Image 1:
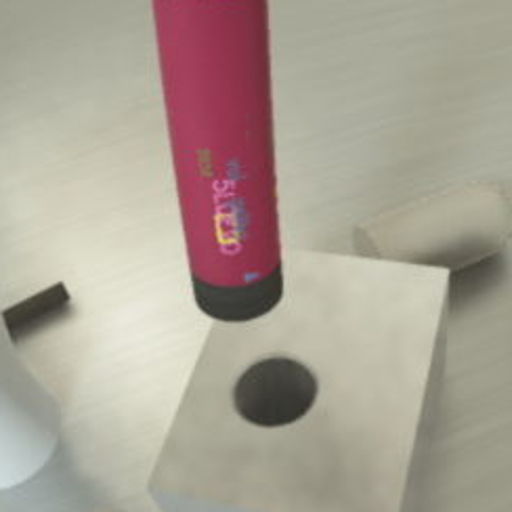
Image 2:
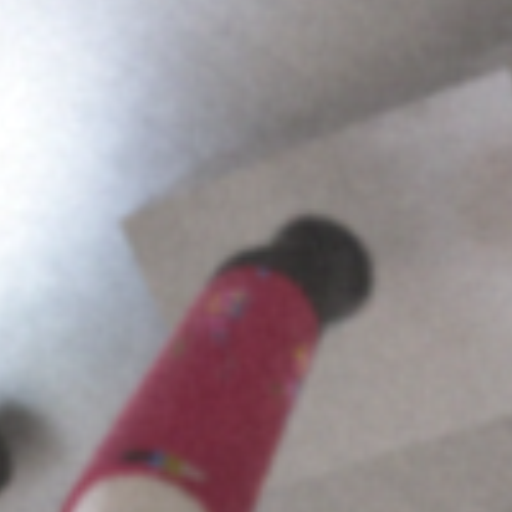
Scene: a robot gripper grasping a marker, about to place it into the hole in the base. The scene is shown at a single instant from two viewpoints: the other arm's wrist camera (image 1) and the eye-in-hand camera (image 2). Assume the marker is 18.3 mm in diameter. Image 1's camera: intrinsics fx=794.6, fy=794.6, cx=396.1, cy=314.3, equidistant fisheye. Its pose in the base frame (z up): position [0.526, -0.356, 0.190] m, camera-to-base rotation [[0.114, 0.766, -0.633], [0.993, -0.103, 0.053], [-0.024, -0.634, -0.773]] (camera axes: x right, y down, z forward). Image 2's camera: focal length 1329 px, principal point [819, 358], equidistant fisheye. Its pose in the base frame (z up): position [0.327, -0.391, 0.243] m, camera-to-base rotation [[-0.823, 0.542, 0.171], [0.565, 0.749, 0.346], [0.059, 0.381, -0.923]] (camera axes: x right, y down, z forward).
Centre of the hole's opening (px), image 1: [274, 388]
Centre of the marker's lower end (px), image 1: [239, 294]
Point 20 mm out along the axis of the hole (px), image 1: [259, 334]
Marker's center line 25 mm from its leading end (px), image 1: [227, 193]
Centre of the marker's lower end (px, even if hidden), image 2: [267, 305]
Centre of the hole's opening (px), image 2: [315, 274]
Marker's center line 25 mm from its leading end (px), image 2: [231, 372]
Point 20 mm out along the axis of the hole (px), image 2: [277, 317]
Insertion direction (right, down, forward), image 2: [-0.06, -0.38, 0.92]
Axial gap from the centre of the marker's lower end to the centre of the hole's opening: 28.2 mm
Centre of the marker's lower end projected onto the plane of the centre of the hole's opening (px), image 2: [322, 245]
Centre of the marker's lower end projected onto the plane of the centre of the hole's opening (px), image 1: [260, 374]
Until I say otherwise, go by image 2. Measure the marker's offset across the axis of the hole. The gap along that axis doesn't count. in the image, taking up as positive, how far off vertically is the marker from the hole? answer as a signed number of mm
+4.9 mm
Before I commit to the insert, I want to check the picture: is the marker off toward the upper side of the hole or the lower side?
It's off toward the upper side in the picture.
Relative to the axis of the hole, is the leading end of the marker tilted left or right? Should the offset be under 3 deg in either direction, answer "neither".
Left
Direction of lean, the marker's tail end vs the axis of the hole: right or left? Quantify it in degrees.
Right, 7.9 deg
